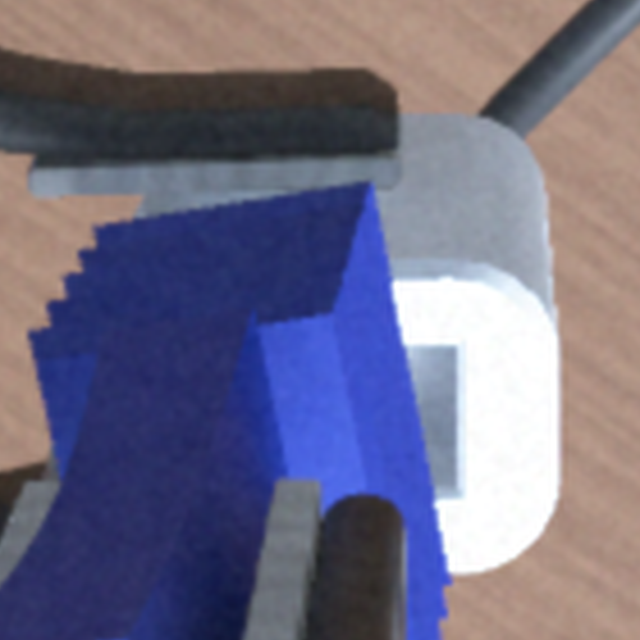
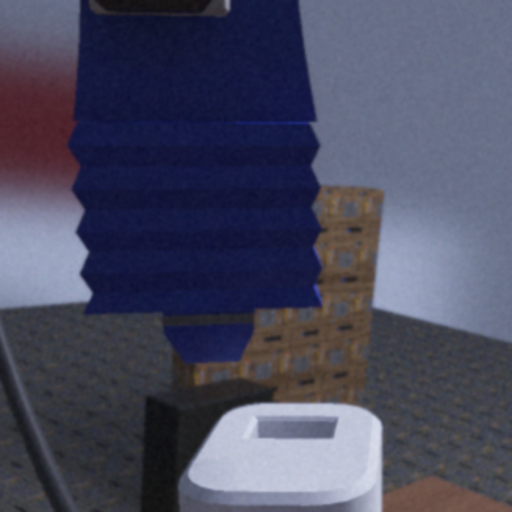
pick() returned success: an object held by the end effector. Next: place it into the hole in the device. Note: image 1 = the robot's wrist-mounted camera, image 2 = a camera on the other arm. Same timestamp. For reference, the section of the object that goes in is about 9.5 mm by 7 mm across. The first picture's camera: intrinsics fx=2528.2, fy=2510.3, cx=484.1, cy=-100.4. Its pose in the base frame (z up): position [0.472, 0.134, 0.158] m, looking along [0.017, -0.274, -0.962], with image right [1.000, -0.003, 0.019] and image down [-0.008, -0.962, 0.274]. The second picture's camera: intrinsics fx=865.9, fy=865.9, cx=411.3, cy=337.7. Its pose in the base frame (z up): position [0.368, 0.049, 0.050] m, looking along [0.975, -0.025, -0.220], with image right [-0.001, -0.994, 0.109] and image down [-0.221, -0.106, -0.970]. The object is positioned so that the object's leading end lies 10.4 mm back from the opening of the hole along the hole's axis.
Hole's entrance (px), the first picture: (399, 419)
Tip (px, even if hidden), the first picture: (289, 359)
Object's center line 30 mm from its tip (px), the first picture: (215, 591)
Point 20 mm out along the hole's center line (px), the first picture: (387, 558)
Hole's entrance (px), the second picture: (292, 426)
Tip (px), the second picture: (212, 357)
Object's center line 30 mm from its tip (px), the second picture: (197, 78)
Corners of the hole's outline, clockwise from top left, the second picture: (257, 416), (334, 417), (329, 437), (246, 436)
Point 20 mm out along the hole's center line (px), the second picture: (288, 264)
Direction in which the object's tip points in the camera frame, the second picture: [-0.01, 0.96, 0.28]
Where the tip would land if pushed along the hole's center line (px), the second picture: (216, 443)
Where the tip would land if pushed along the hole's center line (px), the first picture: (302, 300)
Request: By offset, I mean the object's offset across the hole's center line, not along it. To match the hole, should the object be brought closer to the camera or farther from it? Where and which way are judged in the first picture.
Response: Farther
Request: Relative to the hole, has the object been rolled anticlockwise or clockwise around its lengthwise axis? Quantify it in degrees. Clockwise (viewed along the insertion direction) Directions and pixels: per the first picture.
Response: Anticlockwise, 10°
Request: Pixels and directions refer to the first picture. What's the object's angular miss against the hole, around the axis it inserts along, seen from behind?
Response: 10 degrees counterclockwise
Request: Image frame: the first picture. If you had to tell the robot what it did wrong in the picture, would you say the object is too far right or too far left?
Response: I'd say it's too far left.
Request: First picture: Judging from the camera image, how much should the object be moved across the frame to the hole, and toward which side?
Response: 7 mm toward the right
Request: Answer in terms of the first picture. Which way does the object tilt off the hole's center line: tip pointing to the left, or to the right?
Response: Right
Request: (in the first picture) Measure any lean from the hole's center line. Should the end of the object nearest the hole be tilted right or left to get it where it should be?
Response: left
